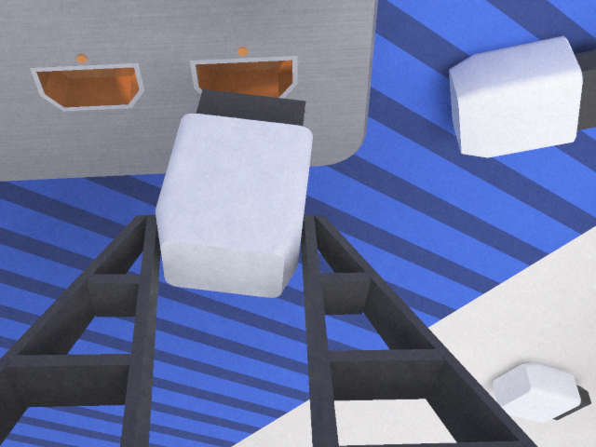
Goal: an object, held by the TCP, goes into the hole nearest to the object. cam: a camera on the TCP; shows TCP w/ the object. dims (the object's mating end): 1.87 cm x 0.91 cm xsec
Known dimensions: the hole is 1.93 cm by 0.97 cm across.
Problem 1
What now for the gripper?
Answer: Swing the object's back end 9° right, pivoting on its tip. Roll it 4° counterclockwise, as seen from its back end. Shift the object 1.5 mm left and 6.2 mm farther from the camera. Then push it straight in.
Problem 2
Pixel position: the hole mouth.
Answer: [245, 81]
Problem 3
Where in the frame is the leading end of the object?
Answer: [253, 112]
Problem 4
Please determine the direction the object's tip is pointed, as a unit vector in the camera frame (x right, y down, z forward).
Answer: [0.10, -0.78, 0.62]
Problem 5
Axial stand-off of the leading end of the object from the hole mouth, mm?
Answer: 16.1 mm
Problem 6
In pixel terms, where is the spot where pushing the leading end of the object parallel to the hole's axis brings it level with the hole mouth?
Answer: [252, 56]
